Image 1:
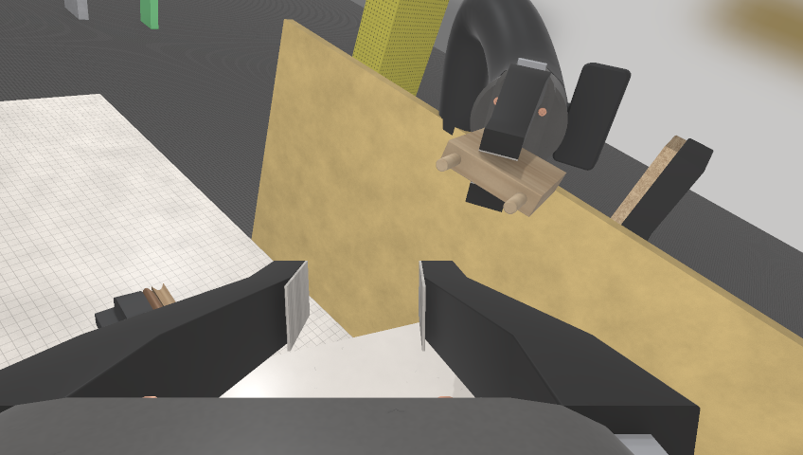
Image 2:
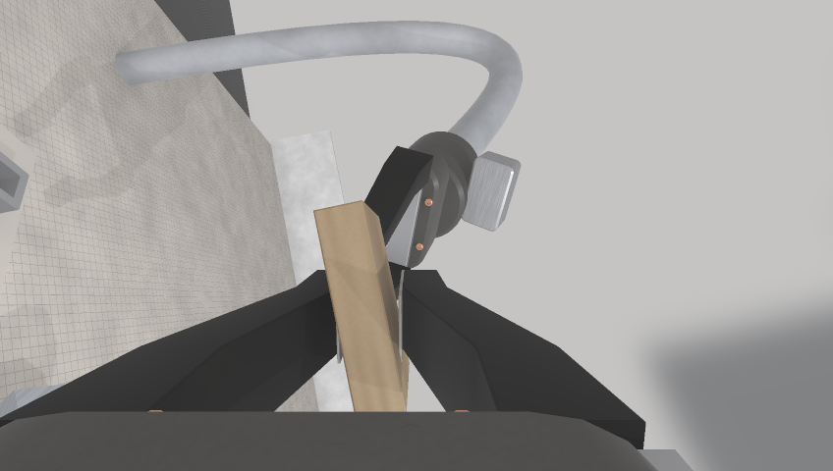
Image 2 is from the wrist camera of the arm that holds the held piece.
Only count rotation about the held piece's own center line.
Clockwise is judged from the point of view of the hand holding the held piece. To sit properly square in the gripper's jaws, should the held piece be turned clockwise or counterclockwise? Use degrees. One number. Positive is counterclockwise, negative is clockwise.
-12
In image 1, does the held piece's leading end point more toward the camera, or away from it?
toward
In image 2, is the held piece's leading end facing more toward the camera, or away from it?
away
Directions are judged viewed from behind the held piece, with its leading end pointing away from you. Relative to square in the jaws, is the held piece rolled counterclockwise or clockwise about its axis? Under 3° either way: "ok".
counterclockwise
